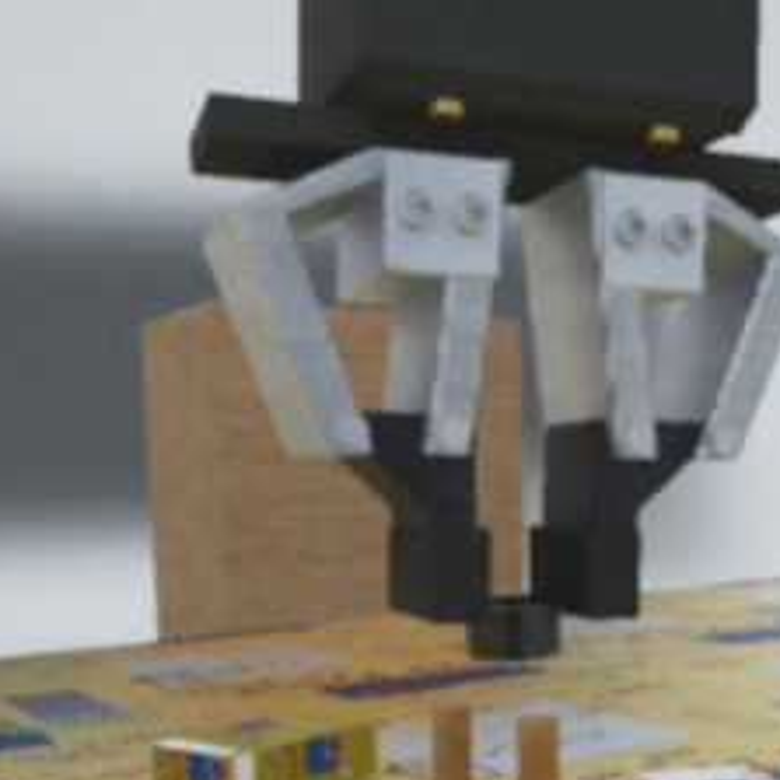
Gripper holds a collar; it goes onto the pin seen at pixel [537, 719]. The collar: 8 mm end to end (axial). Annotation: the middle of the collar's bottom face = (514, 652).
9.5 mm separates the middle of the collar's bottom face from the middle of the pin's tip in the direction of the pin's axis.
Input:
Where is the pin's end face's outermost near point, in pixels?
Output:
(537, 723)

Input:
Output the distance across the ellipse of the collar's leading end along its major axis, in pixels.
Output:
97 px

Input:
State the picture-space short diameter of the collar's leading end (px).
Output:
18 px

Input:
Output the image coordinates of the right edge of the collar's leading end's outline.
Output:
(563, 650)

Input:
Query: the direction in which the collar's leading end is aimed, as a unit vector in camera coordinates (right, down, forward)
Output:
[0.05, 0.99, 0.13]

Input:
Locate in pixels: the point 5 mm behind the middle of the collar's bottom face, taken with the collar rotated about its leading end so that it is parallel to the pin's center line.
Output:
(513, 621)

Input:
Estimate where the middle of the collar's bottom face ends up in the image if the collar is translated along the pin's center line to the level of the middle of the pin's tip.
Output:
(515, 710)

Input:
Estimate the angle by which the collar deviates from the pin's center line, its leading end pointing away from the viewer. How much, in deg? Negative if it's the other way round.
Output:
2

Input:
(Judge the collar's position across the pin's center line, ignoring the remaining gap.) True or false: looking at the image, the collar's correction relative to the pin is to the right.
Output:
True

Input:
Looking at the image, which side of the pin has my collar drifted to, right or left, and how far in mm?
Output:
Left, 3.4 mm

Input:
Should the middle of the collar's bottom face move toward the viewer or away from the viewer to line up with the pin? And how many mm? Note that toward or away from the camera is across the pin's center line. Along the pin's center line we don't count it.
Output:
Can't tell exactly from this view: somewhere between 17.0 mm toward and 6.0 mm toward. I'd look again from closer, or from another side.

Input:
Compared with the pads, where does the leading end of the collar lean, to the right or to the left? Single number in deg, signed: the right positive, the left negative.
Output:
4
